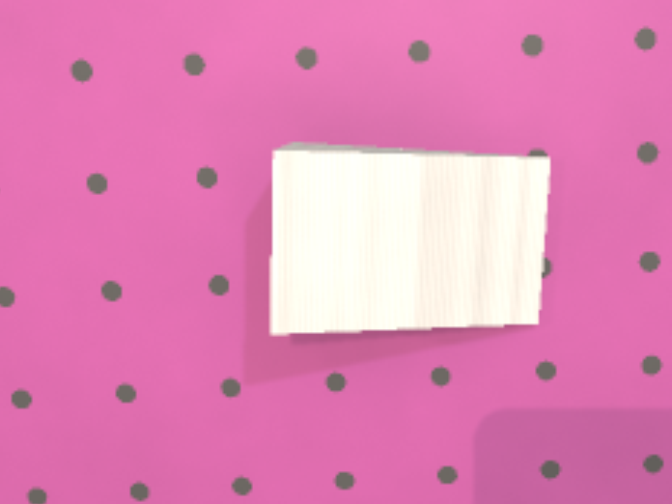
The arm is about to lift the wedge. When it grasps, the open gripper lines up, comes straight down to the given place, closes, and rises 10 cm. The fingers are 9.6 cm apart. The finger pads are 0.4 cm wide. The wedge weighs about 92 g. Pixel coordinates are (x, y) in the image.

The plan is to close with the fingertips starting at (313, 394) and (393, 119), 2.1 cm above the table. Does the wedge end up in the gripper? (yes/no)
yes
